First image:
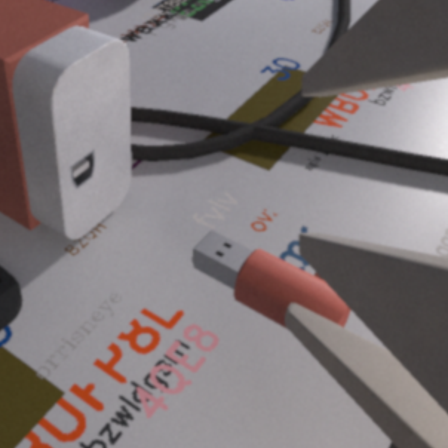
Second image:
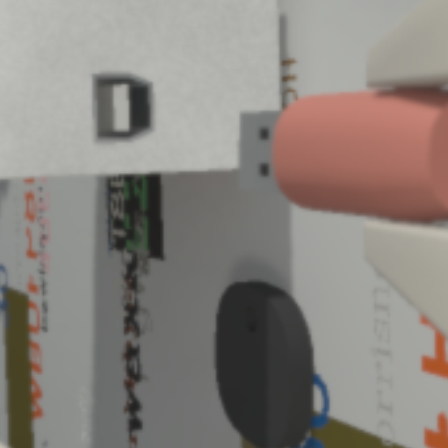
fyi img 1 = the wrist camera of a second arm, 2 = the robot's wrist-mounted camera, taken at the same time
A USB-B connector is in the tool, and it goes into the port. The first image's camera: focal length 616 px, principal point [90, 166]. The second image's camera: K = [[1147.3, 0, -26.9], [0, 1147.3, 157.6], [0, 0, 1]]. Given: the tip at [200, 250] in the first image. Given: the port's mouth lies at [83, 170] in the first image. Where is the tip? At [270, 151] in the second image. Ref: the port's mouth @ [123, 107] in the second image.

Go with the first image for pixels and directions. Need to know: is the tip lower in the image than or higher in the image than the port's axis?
lower
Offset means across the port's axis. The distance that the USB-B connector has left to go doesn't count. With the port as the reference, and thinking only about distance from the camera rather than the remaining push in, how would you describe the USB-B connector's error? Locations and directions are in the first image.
Closer to the camera than the target
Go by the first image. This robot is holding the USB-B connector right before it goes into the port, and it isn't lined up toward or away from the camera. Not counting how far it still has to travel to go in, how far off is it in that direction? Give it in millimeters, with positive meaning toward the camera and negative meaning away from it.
+3.7 mm
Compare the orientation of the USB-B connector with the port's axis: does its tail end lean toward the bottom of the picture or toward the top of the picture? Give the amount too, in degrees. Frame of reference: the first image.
0°
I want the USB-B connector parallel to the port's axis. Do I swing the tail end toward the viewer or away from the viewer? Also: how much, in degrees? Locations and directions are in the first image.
0°
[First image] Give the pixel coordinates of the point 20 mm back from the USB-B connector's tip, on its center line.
[278, 290]
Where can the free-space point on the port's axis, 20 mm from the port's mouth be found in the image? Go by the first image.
[140, 199]
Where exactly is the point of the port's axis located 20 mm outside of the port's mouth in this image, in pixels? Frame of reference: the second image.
[181, 103]
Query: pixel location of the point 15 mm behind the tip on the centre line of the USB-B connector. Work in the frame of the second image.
[349, 153]
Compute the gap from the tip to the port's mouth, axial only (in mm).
42.1
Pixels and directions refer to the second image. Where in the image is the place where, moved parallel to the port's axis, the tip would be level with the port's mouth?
[124, 148]
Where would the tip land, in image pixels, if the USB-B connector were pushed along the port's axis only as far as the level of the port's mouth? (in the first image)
[69, 181]
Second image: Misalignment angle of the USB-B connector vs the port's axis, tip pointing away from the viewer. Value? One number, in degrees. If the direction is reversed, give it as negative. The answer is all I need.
0
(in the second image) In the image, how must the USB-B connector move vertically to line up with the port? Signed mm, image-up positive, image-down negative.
+5.7 mm
